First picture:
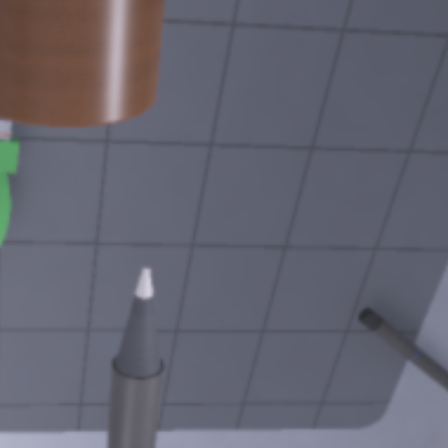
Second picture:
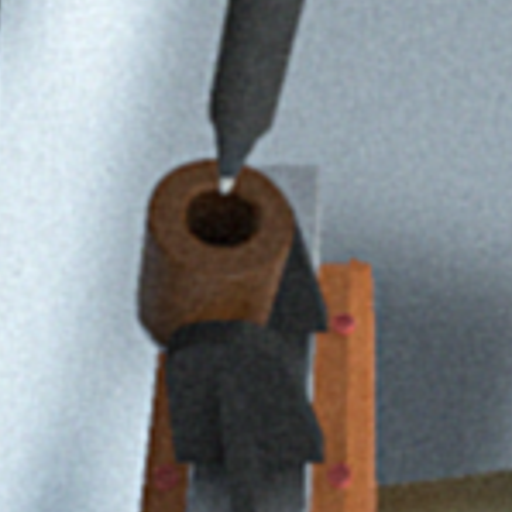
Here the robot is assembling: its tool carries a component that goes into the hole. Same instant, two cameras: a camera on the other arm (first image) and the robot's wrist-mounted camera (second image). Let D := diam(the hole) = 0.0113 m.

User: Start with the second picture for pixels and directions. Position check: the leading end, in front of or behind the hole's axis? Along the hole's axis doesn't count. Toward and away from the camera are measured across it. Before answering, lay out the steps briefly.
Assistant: The second picture: leading end at (224, 190), hole at (221, 215)
The first picture: leading end at (146, 268), hole at (63, 96)
Let g be the gap along the axis, d the offset away from the second picture's camera, and s the offset to the right in the second picture
s ≈ -0.4 mm
In the second picture it looks 3.4 mm out along the axis: 0.58 g + 0.81 d = 3.4
In the first picture it looks 21.9 mm out along the axis: 0.96 g + 0.03 d + 0.28 s = 21.9
Solving: g = 23.3 mm, d = -12.5 mm
So: In front
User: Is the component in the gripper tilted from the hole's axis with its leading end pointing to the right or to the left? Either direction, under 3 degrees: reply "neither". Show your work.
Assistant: Leading end at (224, 190)
30 mm back along its center line: (257, 38)
If it were straight, that would be at (256, 36)
The difference has a component of 1.7 px to the right
At about 8.8 px/mm, that's 1.7 / 8.8 = 0.2 mm
Its back end leans asin(0.2 / 30) = 0° that way
So: neither
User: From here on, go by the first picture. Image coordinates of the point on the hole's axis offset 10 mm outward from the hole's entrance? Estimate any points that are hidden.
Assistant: (61, 177)
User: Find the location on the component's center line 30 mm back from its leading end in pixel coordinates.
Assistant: (132, 433)
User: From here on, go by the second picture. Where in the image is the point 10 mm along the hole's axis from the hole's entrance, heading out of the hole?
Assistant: (229, 177)
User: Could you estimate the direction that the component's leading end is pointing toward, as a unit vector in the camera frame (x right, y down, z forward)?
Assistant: [-0.25, 0.53, 0.81]
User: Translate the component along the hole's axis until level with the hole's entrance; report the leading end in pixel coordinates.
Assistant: (205, 280)
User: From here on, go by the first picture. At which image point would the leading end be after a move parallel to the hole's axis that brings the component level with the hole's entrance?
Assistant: (162, 94)
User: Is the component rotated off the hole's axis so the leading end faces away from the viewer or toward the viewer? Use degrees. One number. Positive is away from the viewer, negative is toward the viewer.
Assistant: 0
